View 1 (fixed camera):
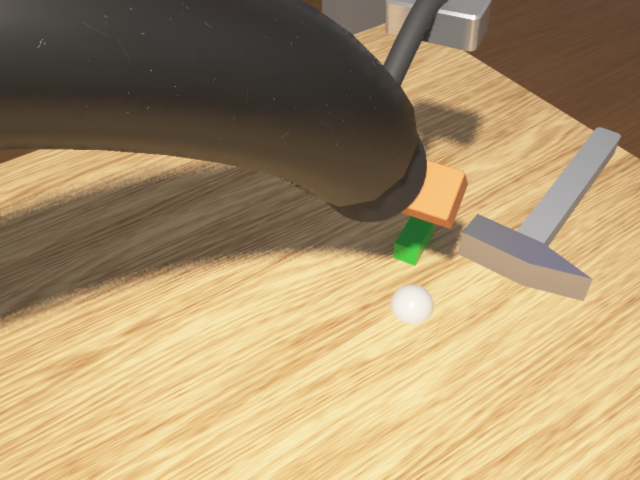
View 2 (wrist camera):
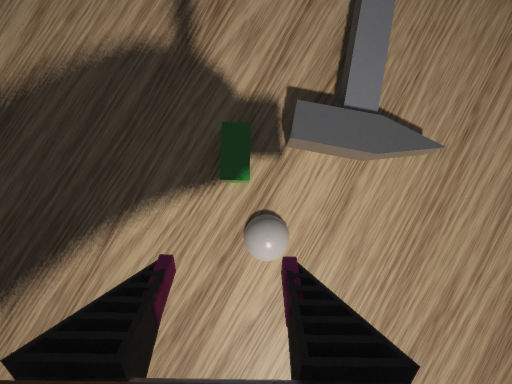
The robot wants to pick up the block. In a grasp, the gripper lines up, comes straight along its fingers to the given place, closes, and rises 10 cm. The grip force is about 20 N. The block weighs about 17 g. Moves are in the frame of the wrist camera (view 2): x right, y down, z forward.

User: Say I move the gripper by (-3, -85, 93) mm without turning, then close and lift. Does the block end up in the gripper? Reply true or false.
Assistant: false

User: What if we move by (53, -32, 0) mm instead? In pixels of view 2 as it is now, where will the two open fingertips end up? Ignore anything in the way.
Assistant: (303, 184) and (409, 186)

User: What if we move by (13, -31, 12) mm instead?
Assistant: (211, 187) and (308, 189)
